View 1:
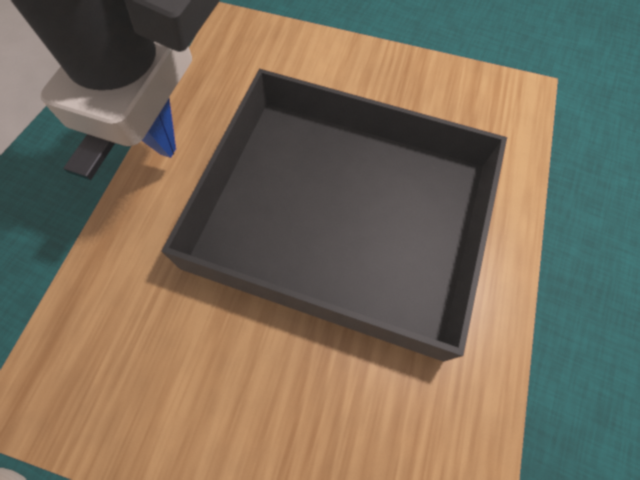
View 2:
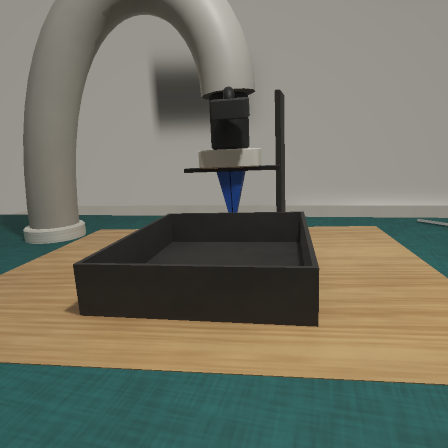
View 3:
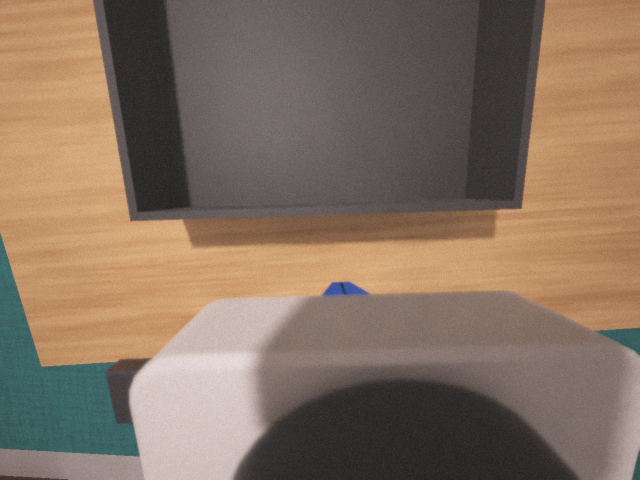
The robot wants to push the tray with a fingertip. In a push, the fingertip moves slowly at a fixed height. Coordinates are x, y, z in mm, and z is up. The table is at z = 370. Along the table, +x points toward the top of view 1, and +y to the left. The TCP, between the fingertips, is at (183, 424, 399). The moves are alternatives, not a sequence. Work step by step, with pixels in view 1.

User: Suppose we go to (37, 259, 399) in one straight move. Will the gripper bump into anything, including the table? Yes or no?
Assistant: Path of the gripper's tip: (168, 152) to (377, 331)
Height above the table: 29 mm to 29 mm
After 39 mm, a finger hits the tray at (203, 172).
Answer: Yes

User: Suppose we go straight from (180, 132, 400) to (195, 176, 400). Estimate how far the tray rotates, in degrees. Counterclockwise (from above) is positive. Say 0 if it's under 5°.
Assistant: Center of mass: (343, 208)
Path: (520, 157) to (464, 141)
Looking along the push, its line passes 85 mm right of the center of mass.
Pushing on the right turns it counterclockwise.
Answer: 8
